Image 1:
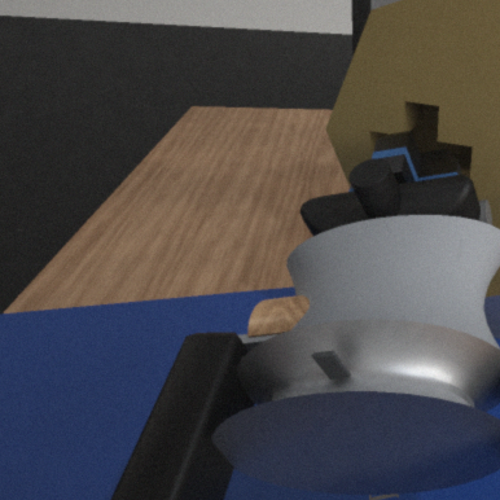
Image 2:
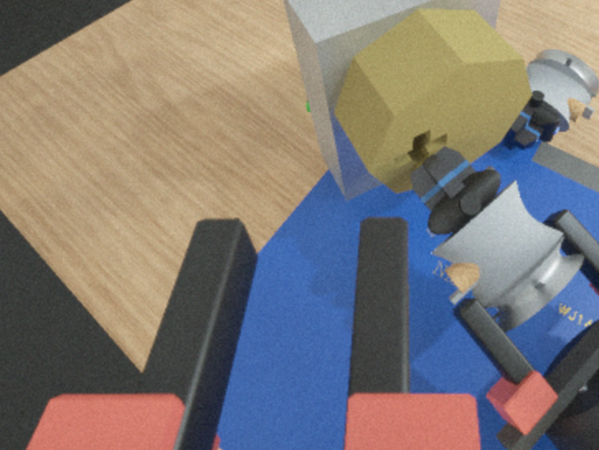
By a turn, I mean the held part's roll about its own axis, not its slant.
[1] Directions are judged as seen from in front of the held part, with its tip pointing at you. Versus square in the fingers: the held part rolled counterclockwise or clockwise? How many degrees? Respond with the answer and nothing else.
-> Clockwise, 11 deg
